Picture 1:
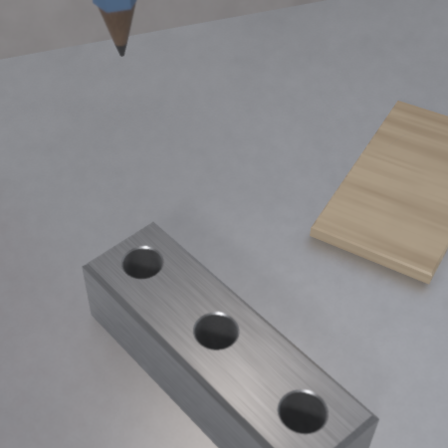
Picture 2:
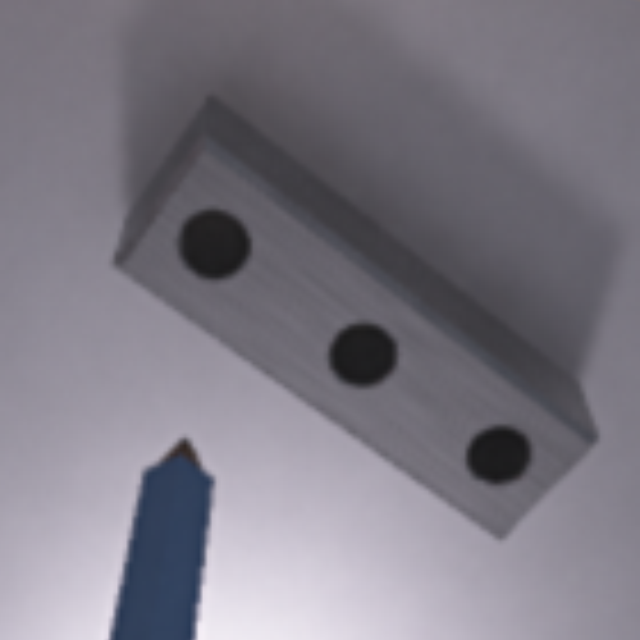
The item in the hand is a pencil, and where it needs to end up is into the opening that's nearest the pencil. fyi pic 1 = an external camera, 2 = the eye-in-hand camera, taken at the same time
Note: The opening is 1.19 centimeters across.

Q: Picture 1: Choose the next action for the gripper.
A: It's lined up and straight, so push it straight in.
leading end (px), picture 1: [122, 55]
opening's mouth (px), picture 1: [142, 262]
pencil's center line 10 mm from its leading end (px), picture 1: [118, 15]
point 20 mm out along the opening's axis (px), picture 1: [138, 216]
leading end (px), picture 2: [185, 441]
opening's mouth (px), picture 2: [214, 246]
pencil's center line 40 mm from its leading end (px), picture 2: [159, 606]
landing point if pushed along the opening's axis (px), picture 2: [214, 247]
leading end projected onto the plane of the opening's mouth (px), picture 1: [142, 263]
